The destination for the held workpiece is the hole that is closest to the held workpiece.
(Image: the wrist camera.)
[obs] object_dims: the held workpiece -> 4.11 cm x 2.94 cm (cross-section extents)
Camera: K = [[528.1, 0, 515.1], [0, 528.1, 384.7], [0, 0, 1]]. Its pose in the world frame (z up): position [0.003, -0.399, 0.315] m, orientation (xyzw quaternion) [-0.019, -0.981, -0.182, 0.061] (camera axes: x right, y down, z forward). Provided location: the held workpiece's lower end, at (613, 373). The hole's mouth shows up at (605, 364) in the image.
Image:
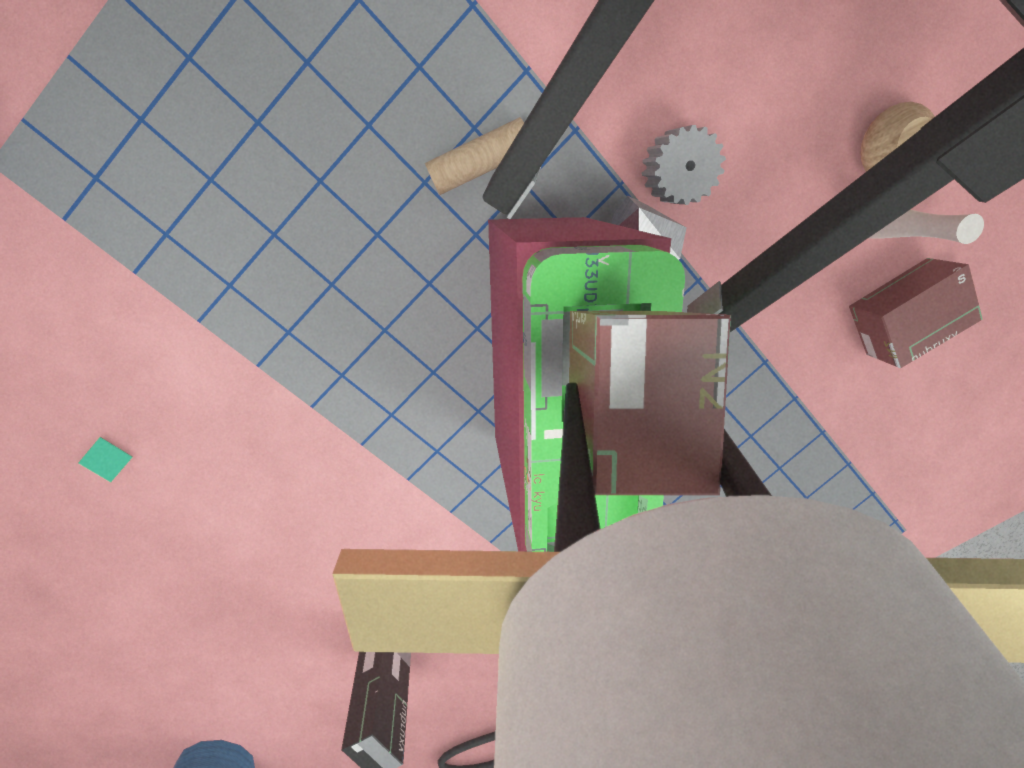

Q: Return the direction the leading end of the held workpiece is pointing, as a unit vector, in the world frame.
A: [-0.12, 0.21, -0.97]
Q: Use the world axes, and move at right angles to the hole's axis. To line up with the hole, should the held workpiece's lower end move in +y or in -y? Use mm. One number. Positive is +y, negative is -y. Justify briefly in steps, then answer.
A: Move right ≈ 0.0 mm, along [-1.00, 0.02, 0.00]
Move down in the image ≈ 0.0 mm, along [0.02, 1.00, 0.00]
y: 0.0 × 0.02 + 0.0 × 1.0 = 0.0 mm
=> 0.0
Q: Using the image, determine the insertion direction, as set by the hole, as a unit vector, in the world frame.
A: [0.00, 0.00, -1.00]
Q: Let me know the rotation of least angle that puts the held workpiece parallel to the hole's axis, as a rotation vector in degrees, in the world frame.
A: [-12, -7, 0]
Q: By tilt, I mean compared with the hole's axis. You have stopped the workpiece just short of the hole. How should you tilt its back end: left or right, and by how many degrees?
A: Right, 7°
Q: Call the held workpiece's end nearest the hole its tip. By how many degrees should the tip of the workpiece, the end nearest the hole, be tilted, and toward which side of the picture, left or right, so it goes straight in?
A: 7° to the left
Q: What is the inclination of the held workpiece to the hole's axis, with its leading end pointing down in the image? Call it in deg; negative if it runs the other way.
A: 12
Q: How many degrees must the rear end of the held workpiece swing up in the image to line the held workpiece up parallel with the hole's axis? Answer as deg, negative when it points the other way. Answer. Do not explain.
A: -12
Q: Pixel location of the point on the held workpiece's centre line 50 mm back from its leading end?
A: (650, 401)
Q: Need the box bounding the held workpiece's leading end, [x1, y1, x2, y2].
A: [570, 313, 657, 431]
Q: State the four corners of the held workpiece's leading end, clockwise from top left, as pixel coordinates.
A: (572, 313), (657, 313), (652, 431), (570, 431)
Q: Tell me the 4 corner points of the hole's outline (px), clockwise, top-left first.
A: (563, 306), (651, 302), (642, 416), (561, 422)
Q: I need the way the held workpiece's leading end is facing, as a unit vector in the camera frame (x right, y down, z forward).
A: [0.00, -0.15, 0.99]
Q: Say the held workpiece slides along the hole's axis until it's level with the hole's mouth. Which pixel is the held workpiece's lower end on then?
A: (604, 364)
